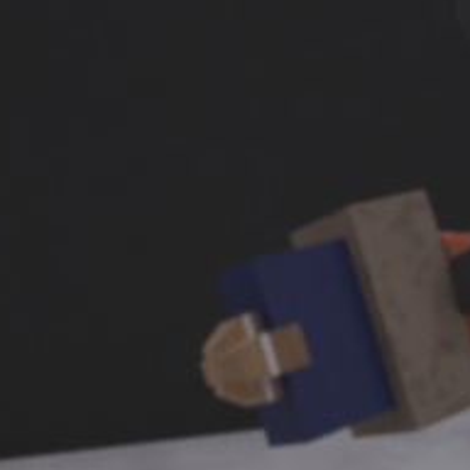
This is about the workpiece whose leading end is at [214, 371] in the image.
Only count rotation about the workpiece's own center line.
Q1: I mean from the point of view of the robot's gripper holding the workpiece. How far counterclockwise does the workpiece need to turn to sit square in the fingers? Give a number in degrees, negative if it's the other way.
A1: -8
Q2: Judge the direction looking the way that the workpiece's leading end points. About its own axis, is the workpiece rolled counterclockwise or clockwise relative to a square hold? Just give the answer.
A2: counterclockwise
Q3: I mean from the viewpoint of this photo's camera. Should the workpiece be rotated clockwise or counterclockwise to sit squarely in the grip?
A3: counterclockwise
